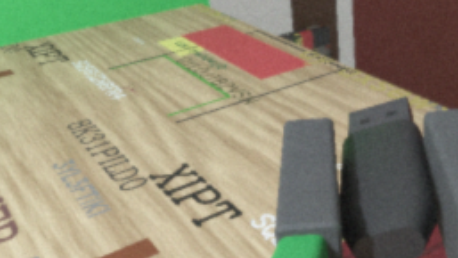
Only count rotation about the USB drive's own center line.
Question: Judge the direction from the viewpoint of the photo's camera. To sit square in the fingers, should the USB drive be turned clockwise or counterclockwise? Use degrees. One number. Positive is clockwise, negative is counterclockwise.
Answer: 16.1
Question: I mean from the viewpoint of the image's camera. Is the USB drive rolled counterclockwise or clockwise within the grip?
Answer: counterclockwise
